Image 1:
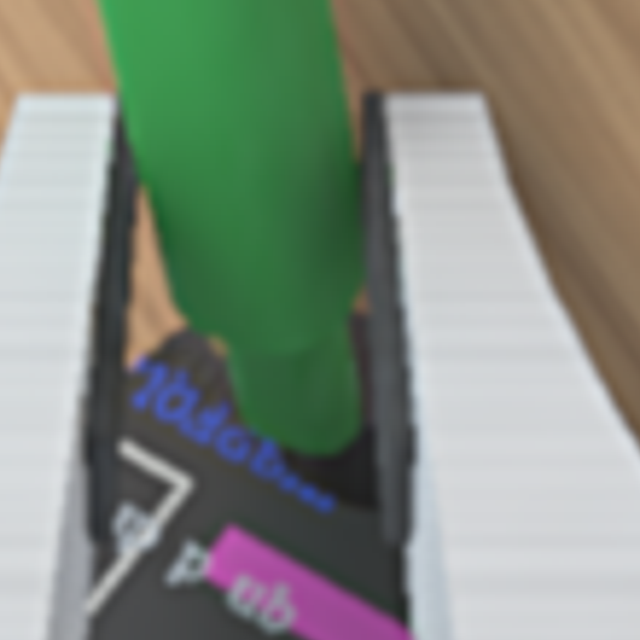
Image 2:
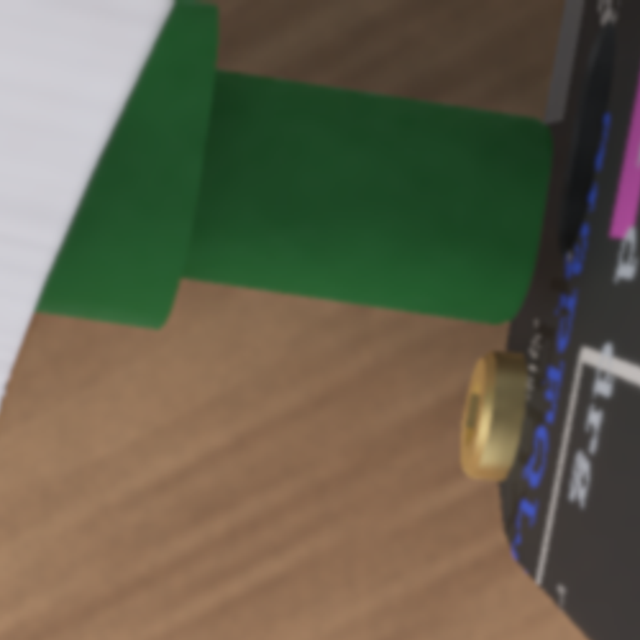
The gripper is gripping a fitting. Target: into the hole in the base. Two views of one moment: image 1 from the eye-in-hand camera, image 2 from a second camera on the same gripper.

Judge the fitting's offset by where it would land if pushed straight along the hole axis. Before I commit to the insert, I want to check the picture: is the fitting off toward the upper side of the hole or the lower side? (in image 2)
It's off toward the lower side in the picture.

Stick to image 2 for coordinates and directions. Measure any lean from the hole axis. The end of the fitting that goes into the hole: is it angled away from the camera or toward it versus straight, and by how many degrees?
Away from the camera, 5°

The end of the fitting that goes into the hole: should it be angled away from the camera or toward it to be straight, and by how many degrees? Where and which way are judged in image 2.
Toward the camera, 5°

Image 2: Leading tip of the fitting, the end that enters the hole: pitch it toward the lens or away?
Toward the lens

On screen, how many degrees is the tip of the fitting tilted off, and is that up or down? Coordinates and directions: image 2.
2°, down

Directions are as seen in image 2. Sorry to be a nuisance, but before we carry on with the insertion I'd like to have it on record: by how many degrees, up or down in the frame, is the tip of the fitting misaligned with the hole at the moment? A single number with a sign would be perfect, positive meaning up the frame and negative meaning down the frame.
-2°

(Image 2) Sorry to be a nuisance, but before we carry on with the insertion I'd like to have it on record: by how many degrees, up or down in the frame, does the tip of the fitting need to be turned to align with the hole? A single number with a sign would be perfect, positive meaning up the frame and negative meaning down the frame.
+2°
